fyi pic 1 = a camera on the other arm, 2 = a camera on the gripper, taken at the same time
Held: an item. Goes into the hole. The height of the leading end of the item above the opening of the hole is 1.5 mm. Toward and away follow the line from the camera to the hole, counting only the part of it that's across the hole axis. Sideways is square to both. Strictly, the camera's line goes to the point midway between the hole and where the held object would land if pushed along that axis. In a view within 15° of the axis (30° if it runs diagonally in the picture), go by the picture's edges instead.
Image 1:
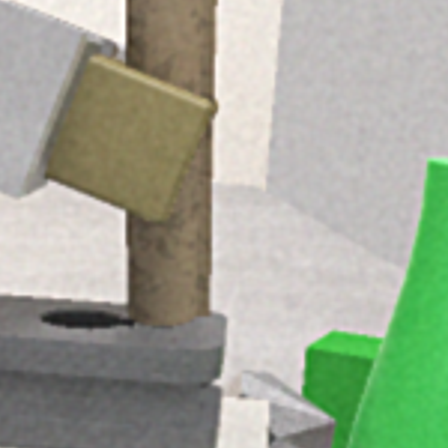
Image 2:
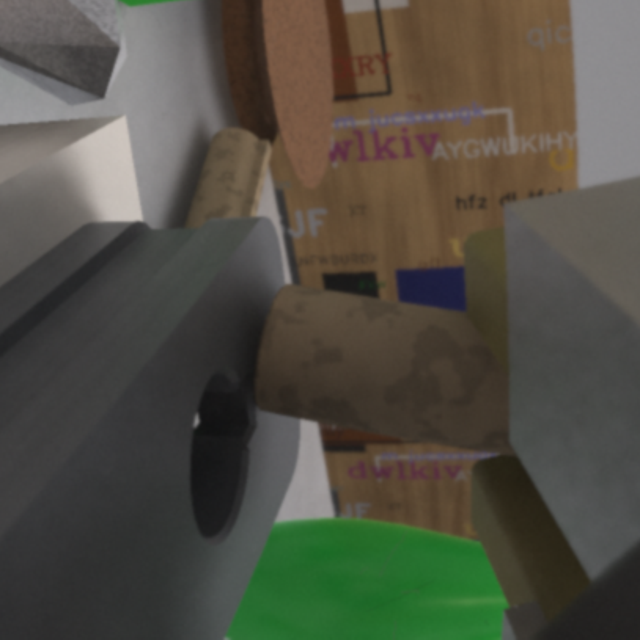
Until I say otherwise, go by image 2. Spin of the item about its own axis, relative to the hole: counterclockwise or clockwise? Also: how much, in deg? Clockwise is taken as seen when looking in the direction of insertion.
1° counterclockwise
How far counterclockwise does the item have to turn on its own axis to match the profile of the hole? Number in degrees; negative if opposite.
-1
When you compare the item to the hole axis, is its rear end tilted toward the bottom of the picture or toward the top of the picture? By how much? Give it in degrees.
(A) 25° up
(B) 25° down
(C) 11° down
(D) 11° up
C
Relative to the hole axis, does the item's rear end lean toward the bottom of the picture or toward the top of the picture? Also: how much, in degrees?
11° down
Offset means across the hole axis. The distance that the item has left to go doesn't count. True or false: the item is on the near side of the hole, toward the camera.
False
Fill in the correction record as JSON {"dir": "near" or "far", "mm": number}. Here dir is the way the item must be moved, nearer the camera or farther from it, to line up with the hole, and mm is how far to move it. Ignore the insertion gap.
{"dir": "near", "mm": 11.6}
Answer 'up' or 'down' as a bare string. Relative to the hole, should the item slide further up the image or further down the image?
down
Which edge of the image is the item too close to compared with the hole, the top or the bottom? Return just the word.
top
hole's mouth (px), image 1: (82,318)
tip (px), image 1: (163,312)
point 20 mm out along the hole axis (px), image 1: (87,219)
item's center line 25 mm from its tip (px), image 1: (162,195)
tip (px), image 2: (273,346)
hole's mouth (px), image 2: (222,456)
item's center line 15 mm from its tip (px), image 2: (407,371)
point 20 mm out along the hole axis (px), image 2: (430,460)
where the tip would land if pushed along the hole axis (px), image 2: (260,346)
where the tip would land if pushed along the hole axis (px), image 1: (162,320)
